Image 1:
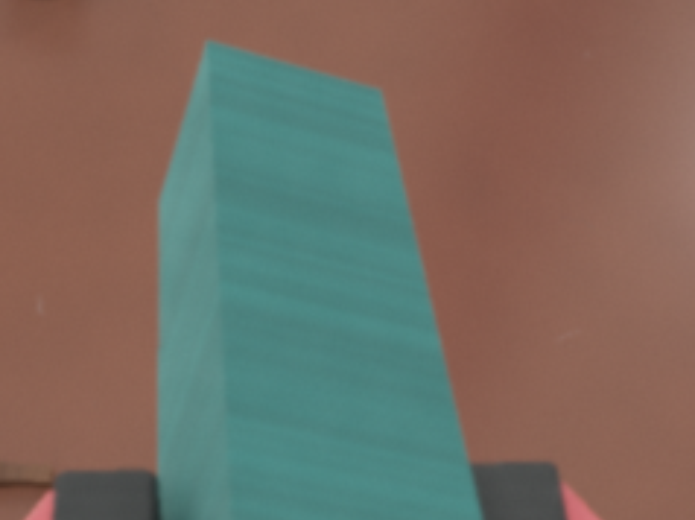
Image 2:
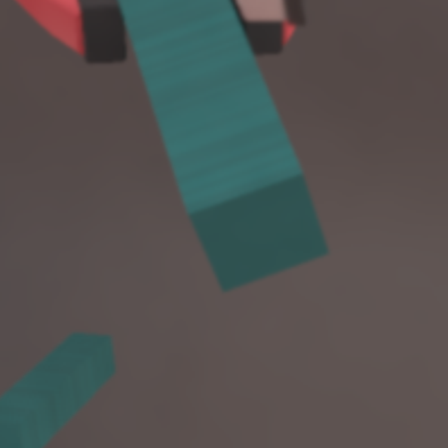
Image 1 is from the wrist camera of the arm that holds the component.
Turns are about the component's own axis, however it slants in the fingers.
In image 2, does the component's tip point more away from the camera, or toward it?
toward

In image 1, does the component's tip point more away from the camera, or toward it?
away

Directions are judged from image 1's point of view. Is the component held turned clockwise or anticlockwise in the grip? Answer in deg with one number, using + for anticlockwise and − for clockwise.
-18

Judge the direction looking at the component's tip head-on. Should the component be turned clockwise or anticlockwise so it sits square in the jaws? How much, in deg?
clockwise, 18 deg
